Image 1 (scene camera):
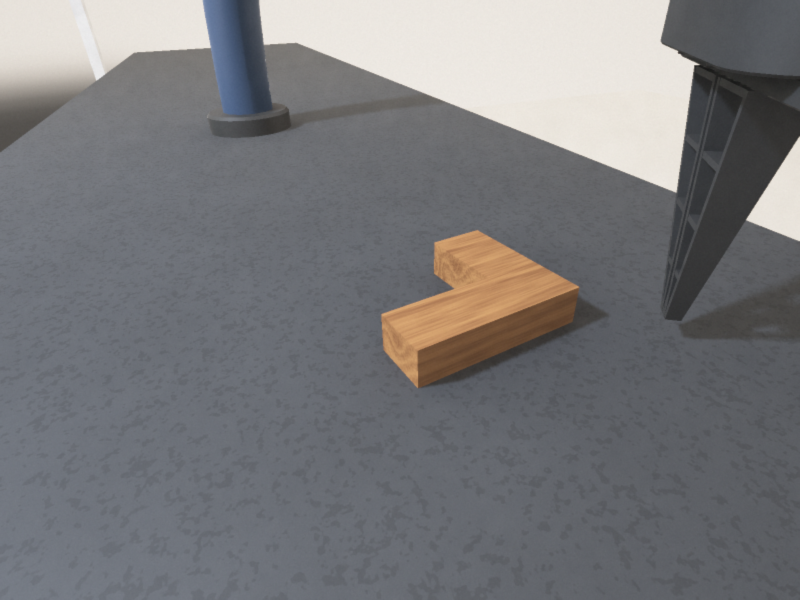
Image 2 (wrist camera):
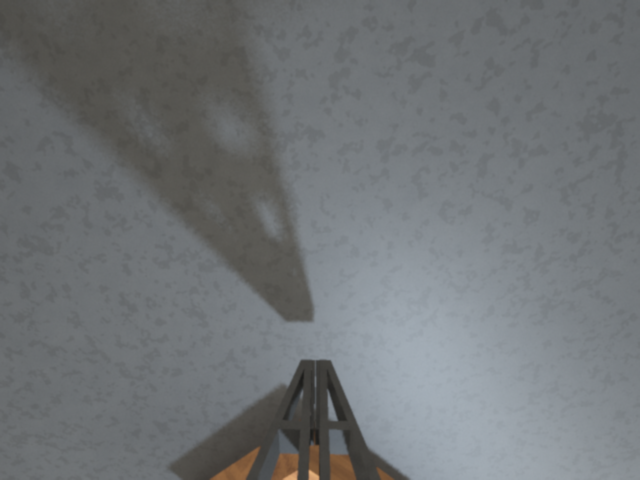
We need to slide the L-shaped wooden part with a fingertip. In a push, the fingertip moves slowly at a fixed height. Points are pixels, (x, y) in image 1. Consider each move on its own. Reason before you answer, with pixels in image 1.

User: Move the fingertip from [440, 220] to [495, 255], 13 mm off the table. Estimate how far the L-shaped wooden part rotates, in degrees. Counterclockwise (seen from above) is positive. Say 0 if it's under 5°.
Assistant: Center of mass: [481, 298]
Looking along the push, its line passes 25 mm left of the center of mass.
Pushing on the left turns it clockwise.
Answer: -14

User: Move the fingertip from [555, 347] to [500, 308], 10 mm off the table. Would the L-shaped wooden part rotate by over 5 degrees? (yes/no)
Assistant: Center of mass: [481, 298]
The line of the push goes through the center of mass.
That leaves almost no lever to turn it.
Answer: no

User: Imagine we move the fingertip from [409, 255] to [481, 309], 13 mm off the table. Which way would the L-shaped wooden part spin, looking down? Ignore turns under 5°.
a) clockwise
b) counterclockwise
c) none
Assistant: Center of mass: [481, 298]
Looking along the push, its line passes 9 mm right of the center of mass.
Pushing on the right turns it counterclockwise.
Answer: b

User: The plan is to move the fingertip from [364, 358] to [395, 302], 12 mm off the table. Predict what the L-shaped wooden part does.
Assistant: Center of mass: [481, 298]
Looking along the push, its line passes 35 mm left of the center of mass.
Pushing on the left turns it clockwise.
Answer: It slides, and turns clockwise by about 20° (seen from above).

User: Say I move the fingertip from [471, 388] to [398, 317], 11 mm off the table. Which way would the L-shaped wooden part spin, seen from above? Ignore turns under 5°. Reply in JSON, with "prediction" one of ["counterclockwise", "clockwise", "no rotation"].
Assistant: Center of mass: [481, 298]
Looking along the push, its line passes 40 mm left of the center of mass.
Pushing on the left turns it clockwise.
Answer: {"prediction": "clockwise"}

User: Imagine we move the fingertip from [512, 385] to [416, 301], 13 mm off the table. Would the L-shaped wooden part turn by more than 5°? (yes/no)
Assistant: Center of mass: [481, 298]
Looking along the push, its line passes 29 mm left of the center of mass.
Pushing on the left turns it clockwise.
Answer: yes

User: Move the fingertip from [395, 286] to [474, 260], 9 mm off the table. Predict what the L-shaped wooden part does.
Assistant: Center of mass: [481, 298]
Looking along the push, its line passes 30 mm left of the center of mass.
Pushing on the left turns it clockwise.
Answer: It slides, and turns clockwise by about 25° (seen from above).
